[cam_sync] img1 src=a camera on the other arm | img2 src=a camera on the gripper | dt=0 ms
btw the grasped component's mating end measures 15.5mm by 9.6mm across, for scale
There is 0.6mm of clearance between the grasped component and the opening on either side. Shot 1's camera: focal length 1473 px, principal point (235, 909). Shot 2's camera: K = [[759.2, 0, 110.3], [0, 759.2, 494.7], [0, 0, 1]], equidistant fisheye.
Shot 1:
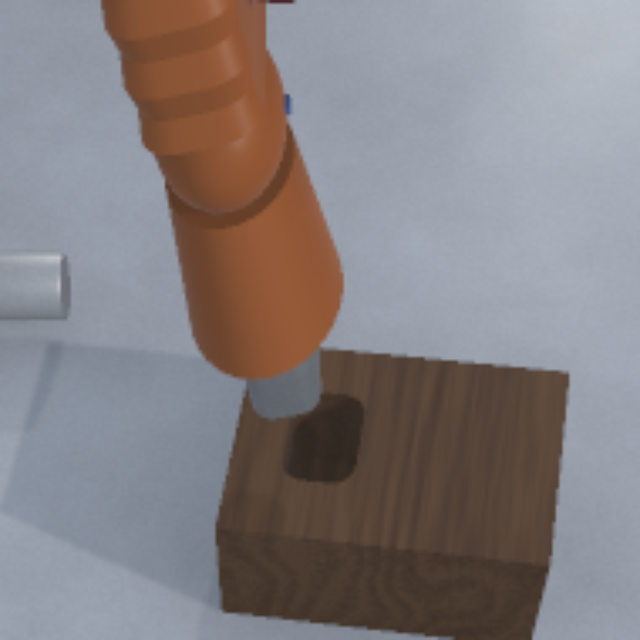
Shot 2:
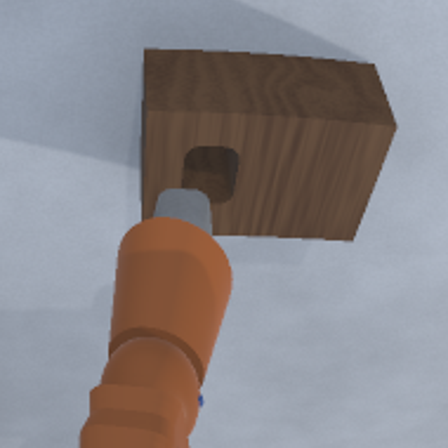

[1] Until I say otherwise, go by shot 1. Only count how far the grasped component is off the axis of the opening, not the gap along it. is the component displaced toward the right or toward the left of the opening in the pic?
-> toward the left

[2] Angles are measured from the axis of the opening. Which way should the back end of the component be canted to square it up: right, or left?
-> It should be canted right.

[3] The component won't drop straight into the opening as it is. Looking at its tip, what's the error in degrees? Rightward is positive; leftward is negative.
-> +11°

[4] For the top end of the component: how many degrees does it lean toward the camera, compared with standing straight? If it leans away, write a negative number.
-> -2°

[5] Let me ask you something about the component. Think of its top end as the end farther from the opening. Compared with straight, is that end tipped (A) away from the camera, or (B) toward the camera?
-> A

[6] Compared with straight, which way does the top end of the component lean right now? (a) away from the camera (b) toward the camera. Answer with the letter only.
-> a

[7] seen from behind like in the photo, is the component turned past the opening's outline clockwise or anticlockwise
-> anticlockwise

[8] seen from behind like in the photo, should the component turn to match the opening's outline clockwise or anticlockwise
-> clockwise
